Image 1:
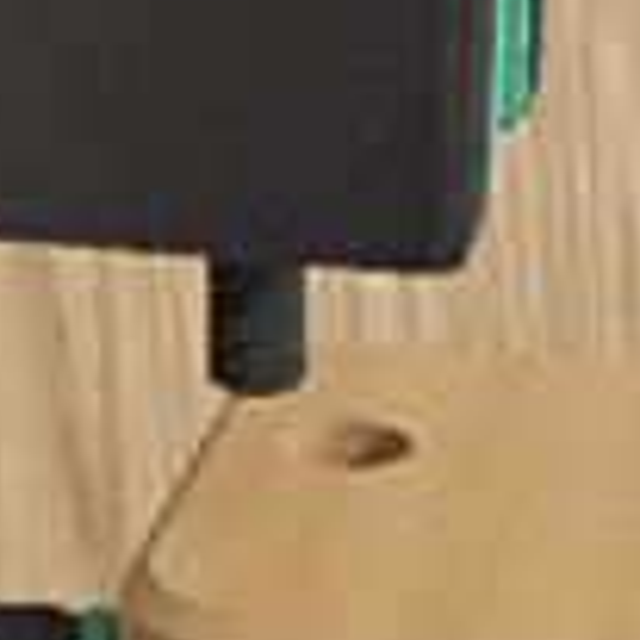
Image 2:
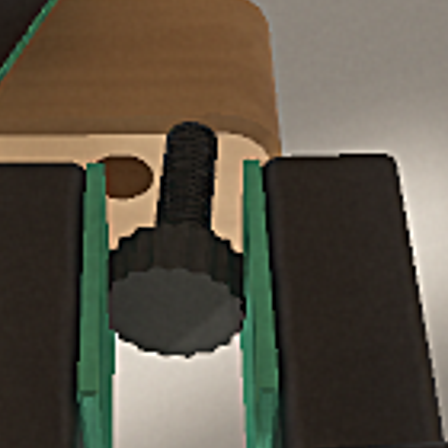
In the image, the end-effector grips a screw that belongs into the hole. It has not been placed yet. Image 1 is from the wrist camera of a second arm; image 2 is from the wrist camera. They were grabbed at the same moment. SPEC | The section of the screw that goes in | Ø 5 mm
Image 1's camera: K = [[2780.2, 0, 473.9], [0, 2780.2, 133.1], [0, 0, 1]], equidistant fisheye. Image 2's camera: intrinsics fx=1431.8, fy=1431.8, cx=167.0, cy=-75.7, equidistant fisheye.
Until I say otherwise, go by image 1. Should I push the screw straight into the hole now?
No. Tilt the screw's back end 6 degrees farther from the camera, pivoting on its leading end. Move the screw 4.2 mm right and 7.6 mm closer to the camera. Then guide it straight in.
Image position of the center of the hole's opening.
(344,443)
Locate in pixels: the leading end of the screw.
(257,377)
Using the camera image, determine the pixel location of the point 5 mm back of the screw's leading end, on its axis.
(256,280)
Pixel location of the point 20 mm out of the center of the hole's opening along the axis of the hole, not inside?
(361,11)
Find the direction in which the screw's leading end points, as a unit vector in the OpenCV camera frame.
[-0.02, 0.94, 0.34]
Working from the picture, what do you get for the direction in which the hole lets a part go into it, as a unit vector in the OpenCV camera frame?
[-0.05, 0.97, 0.25]
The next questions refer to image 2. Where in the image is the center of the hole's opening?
(121,177)
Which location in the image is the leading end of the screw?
(192,139)
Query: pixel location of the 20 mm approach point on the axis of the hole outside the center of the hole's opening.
(118,344)
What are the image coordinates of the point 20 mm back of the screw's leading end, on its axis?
(173,305)
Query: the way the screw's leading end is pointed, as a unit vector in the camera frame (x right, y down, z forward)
[0.09, -0.58, 0.81]
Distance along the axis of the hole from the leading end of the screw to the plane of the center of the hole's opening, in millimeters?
0.4 mm
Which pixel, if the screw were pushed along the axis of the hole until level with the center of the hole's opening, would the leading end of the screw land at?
(192,136)
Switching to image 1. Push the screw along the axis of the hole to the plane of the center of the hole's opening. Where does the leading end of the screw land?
(257,384)
